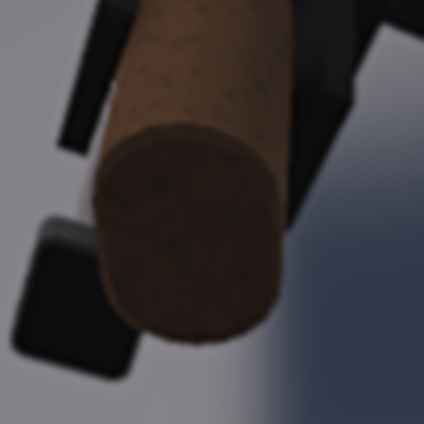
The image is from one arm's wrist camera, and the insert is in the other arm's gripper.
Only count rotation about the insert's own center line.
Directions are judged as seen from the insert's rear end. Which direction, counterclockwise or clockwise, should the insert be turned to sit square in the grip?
Counterclockwise

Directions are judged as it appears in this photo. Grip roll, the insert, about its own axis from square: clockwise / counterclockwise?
Counterclockwise

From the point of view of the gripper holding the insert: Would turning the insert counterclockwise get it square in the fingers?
Yes

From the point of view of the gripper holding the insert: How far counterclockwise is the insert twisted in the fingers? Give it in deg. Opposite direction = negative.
-23
